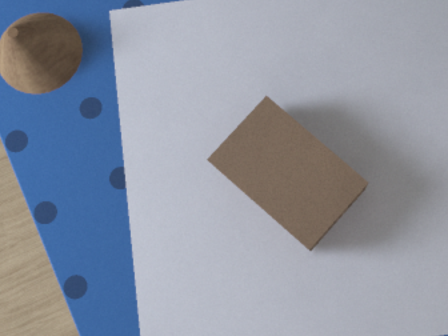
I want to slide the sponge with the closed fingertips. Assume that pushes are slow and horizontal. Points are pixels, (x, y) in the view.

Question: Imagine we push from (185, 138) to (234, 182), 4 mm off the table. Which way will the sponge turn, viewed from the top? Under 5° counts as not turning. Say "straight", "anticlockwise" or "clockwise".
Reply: anticlockwise
